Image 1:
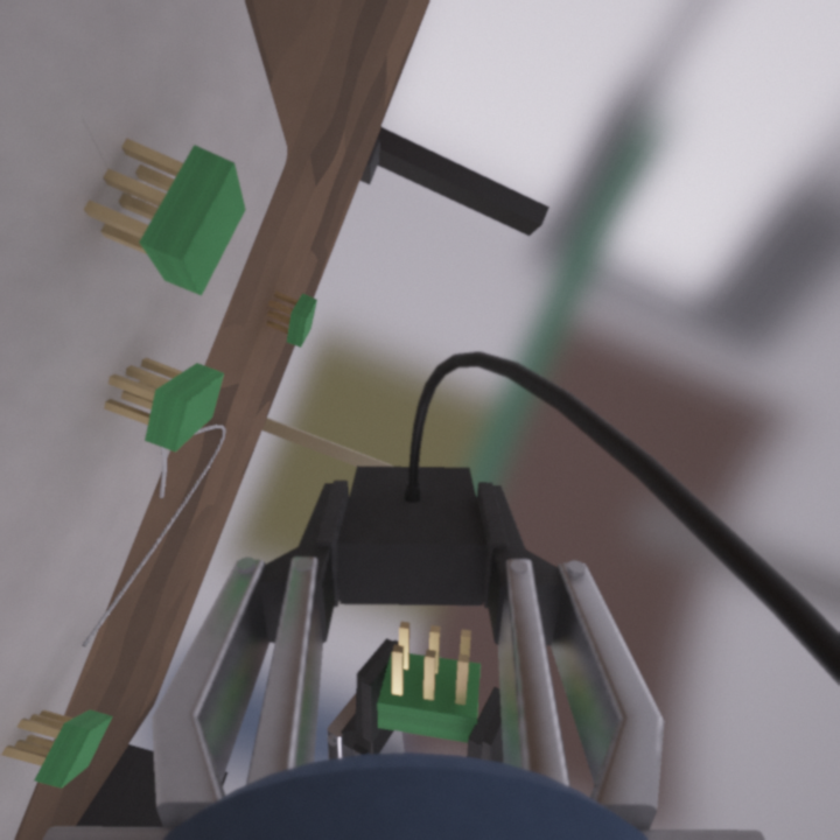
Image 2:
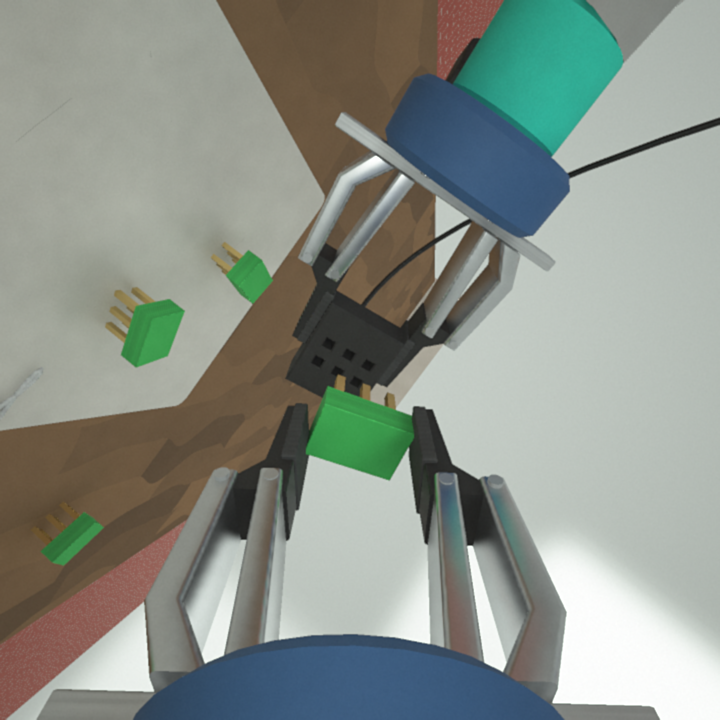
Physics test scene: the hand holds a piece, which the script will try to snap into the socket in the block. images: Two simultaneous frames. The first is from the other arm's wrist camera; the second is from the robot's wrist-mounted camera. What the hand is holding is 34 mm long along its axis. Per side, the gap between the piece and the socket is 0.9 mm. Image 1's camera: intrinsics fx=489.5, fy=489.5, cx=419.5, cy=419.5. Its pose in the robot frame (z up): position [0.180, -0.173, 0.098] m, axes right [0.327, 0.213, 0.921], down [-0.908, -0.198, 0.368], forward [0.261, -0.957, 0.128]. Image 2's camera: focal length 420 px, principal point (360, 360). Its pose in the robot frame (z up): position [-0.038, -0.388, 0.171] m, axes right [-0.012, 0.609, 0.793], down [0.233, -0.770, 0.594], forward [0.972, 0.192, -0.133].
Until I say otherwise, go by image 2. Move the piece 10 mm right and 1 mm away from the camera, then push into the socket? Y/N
No. That move goes the wrong way. Twist the piece 9.7° clockwise, as seen from its back end. Shift the piece 10 mm left and 1 mm away from the camera. Then slide it straight in.

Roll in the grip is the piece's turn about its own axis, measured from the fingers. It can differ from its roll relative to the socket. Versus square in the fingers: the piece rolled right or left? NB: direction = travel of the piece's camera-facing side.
Right
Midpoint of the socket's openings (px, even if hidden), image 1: (411, 555)
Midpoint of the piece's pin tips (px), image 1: (432, 641)
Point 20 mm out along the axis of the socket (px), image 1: (411, 600)
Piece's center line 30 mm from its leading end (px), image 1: (430, 699)
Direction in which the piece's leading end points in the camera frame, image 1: [0.02, -0.94, -0.35]
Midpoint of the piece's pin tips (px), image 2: (360, 398)
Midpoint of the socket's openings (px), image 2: (342, 364)
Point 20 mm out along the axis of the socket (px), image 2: (340, 382)
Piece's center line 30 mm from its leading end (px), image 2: (359, 438)
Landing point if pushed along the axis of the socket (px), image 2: (361, 364)
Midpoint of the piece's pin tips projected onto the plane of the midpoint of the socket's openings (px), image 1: (435, 564)

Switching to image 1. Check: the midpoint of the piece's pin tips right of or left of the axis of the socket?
Right

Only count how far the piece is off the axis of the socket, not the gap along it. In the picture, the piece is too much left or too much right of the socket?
Too much right
